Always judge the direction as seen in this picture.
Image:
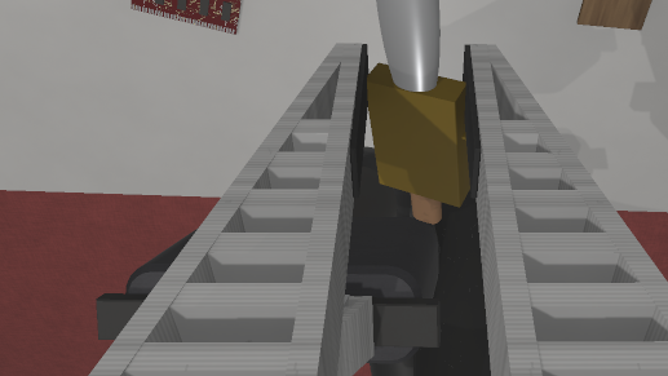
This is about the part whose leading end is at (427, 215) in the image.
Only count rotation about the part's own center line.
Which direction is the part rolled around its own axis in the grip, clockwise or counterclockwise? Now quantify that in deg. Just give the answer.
clockwise, 25°
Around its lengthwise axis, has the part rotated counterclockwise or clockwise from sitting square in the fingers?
clockwise
